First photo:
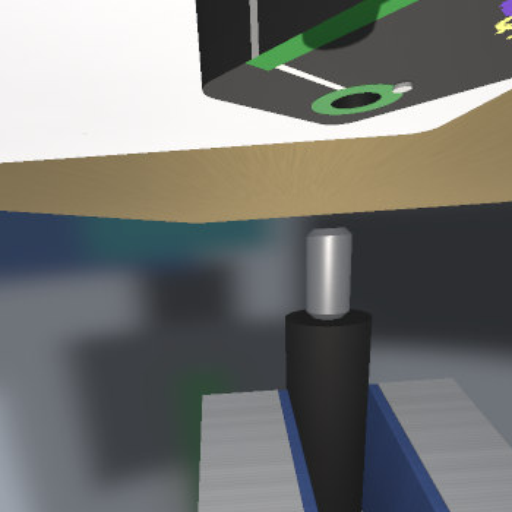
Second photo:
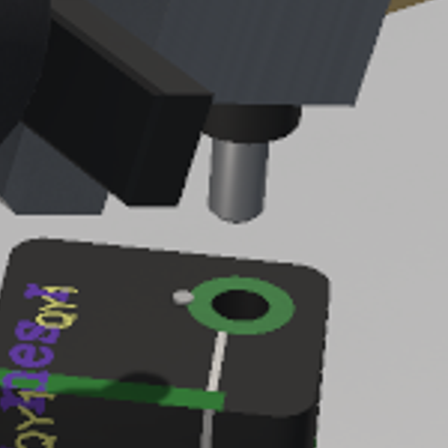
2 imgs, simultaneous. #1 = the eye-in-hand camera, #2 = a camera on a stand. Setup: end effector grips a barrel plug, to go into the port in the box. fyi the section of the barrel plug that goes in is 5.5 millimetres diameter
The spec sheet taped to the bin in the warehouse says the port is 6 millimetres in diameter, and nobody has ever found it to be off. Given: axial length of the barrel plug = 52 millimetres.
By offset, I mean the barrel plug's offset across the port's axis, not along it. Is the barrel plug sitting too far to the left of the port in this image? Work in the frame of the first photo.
Yes

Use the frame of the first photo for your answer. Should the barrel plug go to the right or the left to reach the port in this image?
The right

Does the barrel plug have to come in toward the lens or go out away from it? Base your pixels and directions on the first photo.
out
